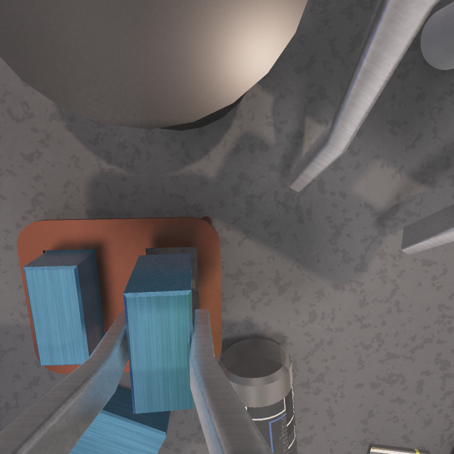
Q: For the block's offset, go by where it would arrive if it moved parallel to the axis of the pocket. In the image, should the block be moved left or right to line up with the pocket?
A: Right
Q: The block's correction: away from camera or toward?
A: Away from the camera.
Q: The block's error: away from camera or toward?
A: Toward the camera.
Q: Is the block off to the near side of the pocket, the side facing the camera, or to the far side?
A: near
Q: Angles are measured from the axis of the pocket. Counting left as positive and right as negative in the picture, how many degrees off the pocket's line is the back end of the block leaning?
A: -4°
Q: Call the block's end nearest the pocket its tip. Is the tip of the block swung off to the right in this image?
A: No.
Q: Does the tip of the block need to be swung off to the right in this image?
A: Yes.
